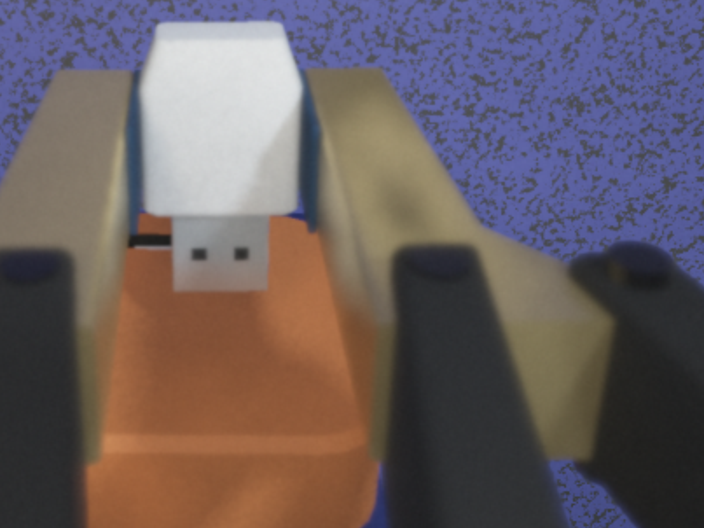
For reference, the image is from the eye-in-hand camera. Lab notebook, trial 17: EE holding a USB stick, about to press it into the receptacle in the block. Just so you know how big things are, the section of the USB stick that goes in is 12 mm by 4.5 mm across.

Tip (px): (219, 282)
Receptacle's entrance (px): (165, 241)
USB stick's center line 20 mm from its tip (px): (219, 142)
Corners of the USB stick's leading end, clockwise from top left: (173, 273), (265, 272), (267, 292), (173, 293)
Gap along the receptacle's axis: 9 mm
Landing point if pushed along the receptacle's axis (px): (217, 340)
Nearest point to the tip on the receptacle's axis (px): (167, 191)
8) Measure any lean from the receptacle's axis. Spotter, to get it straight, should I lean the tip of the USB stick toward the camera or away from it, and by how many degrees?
Toward the camera, 3°
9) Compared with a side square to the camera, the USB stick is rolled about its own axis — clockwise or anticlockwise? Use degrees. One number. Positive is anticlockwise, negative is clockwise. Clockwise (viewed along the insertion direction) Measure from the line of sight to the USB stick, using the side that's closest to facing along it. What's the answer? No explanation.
1
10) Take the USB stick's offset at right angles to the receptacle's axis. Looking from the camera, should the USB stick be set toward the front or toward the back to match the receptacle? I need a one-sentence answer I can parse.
It should be set toward the back.
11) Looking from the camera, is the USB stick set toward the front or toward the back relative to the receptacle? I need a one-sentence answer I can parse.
It is set toward the front.
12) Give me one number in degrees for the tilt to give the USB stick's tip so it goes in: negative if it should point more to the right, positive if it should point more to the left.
+2°
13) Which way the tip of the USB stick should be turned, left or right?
It should be turned to the left.
